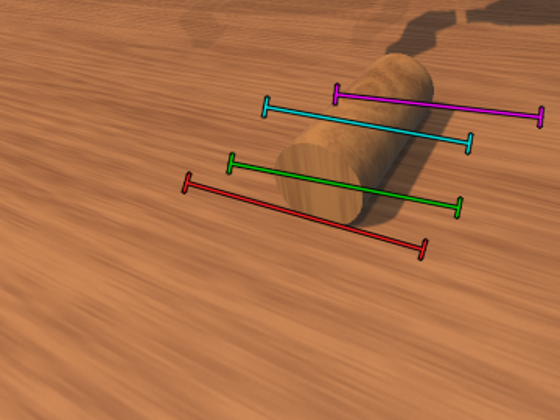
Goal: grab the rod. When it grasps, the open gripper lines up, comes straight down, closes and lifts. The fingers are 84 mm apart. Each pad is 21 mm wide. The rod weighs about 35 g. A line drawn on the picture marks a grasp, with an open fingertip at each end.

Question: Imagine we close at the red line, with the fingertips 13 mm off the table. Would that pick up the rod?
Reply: No.
